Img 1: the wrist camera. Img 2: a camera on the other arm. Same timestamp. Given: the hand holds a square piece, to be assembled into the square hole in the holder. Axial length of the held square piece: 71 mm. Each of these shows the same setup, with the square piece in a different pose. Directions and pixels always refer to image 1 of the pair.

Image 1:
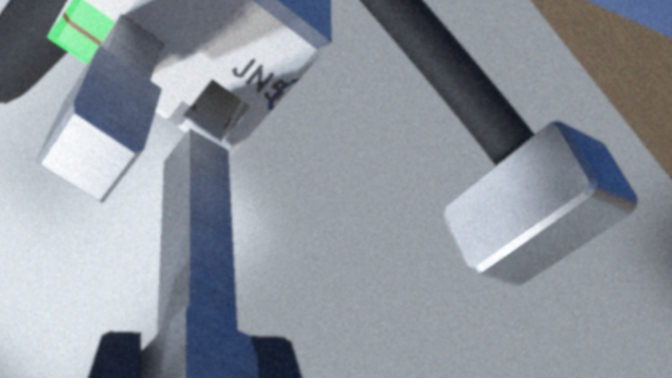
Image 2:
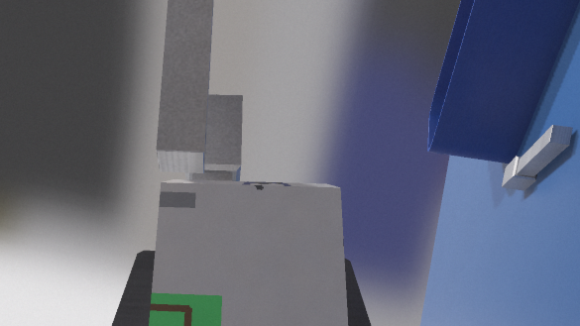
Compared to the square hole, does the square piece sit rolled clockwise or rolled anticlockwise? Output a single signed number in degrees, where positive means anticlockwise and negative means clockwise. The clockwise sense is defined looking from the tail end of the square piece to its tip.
+1
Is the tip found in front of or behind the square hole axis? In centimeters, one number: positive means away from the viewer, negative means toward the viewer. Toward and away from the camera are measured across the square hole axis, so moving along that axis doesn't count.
+0.6
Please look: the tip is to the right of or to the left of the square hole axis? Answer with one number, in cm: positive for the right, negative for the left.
-0.3
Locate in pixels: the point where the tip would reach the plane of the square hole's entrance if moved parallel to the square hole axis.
(200, 133)

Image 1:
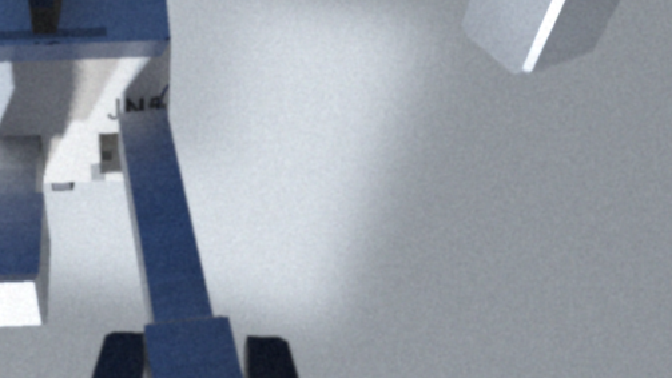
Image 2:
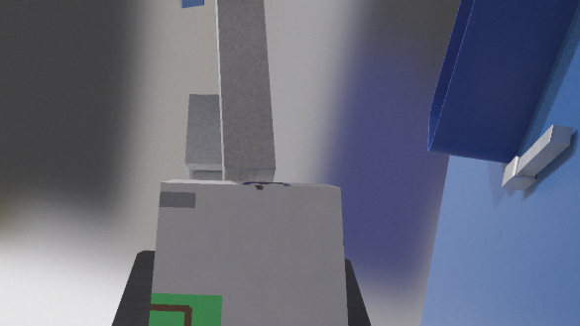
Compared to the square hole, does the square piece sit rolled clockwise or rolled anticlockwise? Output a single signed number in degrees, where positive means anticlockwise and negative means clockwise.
0
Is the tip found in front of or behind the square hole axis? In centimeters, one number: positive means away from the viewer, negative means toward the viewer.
-0.7
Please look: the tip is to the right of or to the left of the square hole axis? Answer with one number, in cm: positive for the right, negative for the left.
+0.4
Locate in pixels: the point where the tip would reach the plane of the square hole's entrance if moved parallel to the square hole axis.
(141, 122)

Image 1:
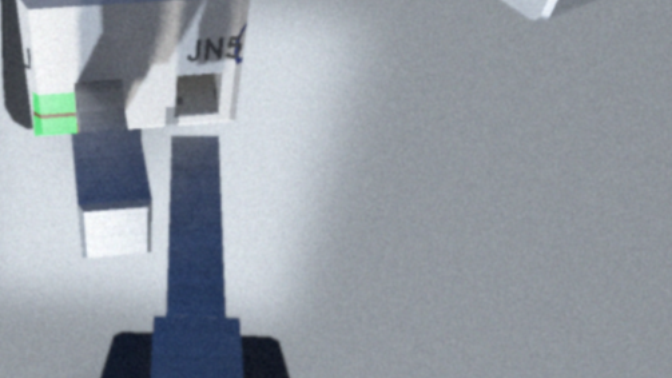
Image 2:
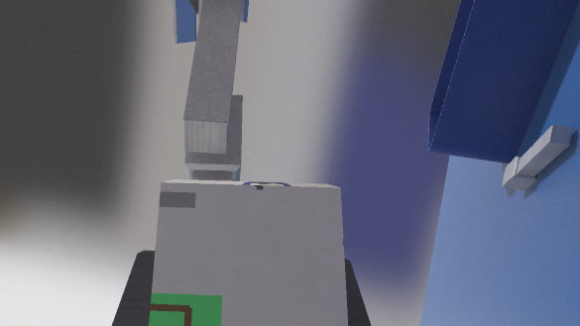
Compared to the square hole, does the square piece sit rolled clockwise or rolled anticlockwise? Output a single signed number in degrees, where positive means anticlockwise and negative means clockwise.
+1
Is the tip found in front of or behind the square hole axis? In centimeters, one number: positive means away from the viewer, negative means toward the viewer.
+0.1
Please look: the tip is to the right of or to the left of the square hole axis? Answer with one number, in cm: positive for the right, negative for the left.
-0.4
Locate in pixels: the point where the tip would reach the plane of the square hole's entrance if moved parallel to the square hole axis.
(181, 103)
